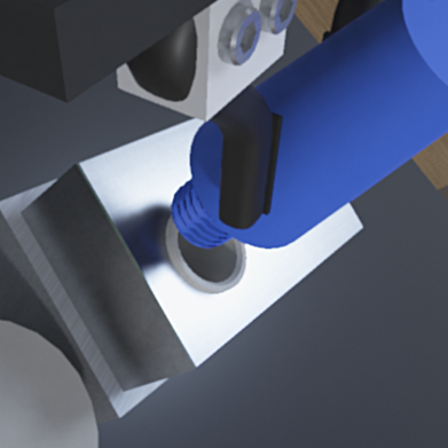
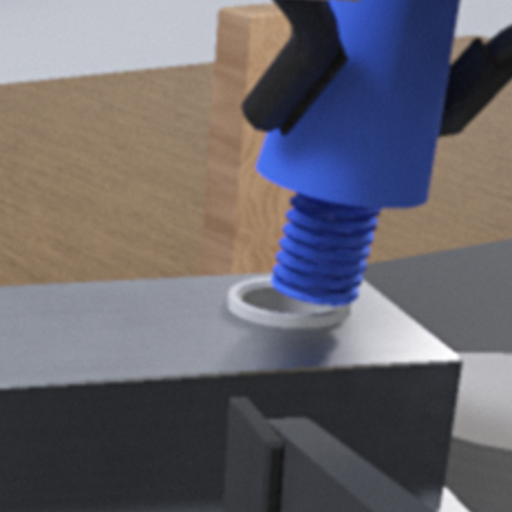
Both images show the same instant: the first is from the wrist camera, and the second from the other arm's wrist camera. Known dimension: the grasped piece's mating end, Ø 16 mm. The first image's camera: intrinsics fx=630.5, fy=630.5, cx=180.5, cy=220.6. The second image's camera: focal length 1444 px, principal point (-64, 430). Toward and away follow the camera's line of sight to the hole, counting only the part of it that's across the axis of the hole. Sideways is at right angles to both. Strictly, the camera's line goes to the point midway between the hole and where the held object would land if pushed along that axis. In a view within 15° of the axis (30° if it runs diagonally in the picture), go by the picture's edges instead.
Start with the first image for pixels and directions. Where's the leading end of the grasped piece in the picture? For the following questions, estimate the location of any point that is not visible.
(200, 215)
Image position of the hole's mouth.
(210, 244)
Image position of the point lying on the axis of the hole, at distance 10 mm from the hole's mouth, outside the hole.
(240, 229)
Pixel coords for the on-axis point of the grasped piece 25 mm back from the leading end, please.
(268, 167)
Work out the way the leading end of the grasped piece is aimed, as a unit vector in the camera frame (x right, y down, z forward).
[-0.49, 0.35, 0.80]
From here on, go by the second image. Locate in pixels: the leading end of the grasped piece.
(313, 290)
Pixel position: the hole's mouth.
(289, 296)
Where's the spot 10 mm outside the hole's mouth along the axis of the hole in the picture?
(294, 243)
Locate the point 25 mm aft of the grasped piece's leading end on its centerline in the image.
(348, 153)
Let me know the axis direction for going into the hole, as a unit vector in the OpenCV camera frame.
[0.01, 0.91, 0.41]
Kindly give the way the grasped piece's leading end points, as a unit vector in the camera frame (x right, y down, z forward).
[-0.12, 0.89, 0.44]
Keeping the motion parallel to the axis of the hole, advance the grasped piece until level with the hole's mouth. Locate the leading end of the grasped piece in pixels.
(311, 308)
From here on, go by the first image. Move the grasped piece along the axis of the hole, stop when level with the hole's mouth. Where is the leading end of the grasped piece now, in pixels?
(191, 221)
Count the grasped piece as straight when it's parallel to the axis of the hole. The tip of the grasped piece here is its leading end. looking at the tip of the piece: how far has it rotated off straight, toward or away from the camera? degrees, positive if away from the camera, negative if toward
+7°
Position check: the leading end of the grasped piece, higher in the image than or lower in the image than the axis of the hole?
higher
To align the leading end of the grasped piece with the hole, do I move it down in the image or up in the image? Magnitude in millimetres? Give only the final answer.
7 mm down
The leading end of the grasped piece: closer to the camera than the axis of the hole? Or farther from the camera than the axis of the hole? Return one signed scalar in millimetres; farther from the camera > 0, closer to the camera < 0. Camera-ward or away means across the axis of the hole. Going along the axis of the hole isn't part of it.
-2
